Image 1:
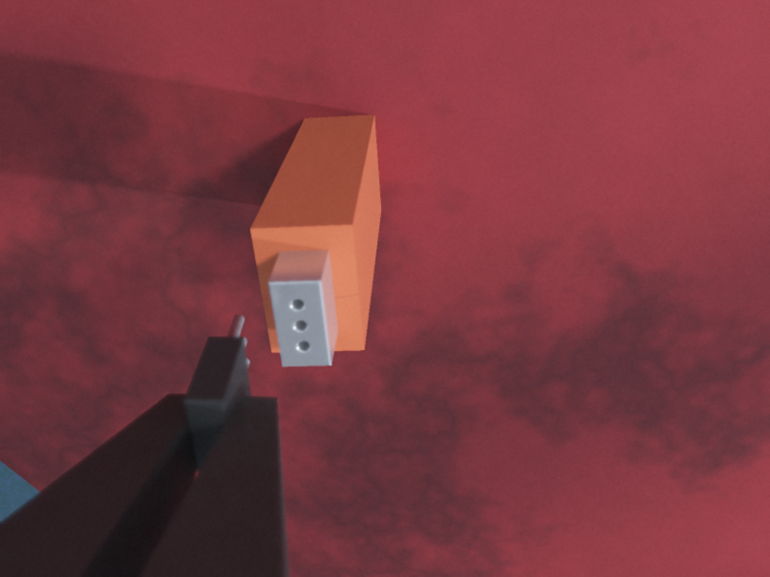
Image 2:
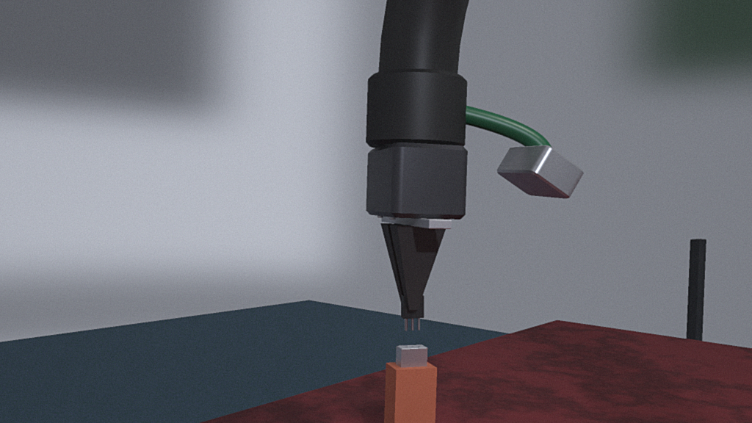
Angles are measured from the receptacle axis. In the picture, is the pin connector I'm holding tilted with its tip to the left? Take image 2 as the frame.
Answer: No
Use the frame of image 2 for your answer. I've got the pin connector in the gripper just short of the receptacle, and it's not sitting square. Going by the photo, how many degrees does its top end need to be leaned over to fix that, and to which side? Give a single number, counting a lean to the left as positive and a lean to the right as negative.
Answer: -1.6°
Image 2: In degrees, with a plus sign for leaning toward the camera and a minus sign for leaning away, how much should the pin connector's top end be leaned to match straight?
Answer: -2.1°
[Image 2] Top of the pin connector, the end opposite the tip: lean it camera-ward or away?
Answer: Away
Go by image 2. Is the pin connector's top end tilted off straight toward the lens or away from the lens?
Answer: Toward the lens, 2.1 degrees.
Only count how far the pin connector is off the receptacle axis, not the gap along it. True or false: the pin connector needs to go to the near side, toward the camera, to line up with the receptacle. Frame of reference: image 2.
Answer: True
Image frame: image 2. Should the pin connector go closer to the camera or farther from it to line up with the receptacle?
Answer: Closer
